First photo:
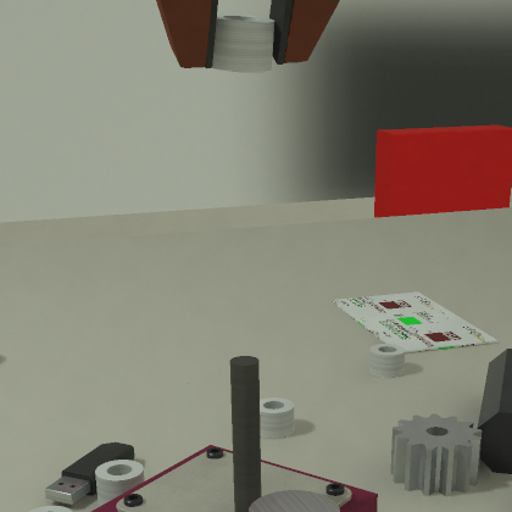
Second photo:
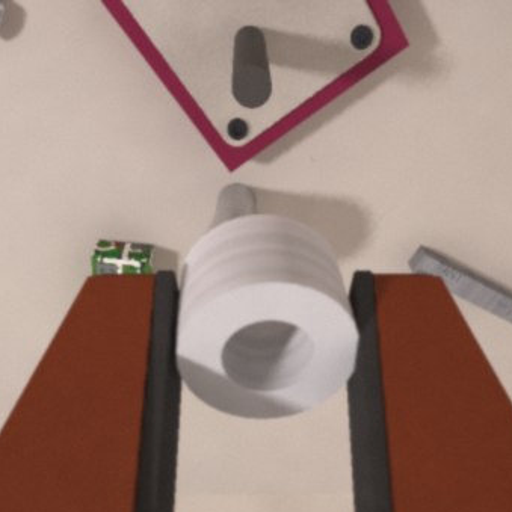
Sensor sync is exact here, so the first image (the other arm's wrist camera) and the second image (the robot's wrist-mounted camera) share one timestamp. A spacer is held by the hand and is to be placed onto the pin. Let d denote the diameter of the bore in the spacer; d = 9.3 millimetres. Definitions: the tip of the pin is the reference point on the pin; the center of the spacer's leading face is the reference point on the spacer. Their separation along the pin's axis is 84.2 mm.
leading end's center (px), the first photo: [238, 67]
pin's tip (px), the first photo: [244, 360]
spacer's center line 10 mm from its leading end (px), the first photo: [240, 27]
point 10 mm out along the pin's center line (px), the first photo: [243, 329]
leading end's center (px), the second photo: [260, 284]
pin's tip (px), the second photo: [251, 87]
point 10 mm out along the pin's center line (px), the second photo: [252, 99]
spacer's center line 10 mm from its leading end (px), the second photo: [266, 342]
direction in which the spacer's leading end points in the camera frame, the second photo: [-0.07, -0.68, 0.73]
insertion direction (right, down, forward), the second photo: [-0.03, -0.60, 0.80]
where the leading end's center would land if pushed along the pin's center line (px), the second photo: [251, 93]
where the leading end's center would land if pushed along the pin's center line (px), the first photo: [245, 362]
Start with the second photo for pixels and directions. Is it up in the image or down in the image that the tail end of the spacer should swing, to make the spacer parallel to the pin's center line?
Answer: up
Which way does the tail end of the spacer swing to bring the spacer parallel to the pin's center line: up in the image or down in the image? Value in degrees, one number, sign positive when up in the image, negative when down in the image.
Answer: +6
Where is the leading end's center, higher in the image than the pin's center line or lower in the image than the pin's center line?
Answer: lower
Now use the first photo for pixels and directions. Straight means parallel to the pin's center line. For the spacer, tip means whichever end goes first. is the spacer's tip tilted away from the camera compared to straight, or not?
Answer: yes
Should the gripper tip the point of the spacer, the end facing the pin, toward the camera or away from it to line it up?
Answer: Toward the camera
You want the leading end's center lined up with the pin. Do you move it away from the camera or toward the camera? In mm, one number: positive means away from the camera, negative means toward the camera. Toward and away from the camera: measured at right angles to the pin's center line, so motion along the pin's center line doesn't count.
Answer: +1.3
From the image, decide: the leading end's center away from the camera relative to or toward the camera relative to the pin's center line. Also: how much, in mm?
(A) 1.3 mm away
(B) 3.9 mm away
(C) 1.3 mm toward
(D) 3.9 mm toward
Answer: C
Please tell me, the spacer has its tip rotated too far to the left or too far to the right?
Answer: Too far to the left.
